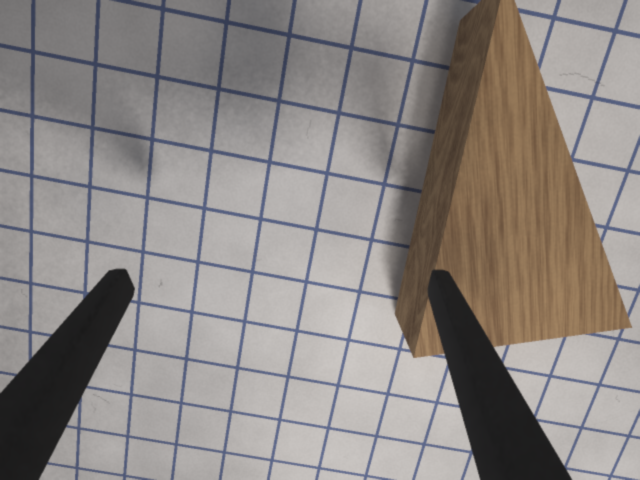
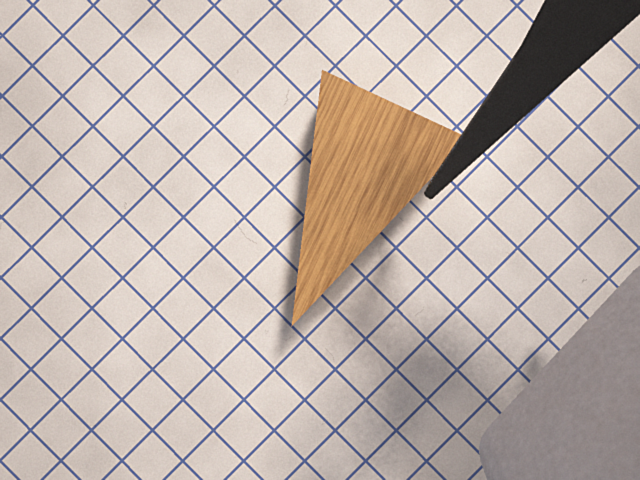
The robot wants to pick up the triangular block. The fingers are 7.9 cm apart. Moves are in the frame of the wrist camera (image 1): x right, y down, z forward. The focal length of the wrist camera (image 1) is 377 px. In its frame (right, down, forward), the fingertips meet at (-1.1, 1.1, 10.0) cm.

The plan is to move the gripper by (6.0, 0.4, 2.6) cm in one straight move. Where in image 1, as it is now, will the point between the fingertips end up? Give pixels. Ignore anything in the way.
(466, 284)

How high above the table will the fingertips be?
1.6 cm

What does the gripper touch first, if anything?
The triangular block

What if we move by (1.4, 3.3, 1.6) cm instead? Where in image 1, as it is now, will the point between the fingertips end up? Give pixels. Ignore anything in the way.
(330, 381)

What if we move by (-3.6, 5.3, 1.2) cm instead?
(162, 455)
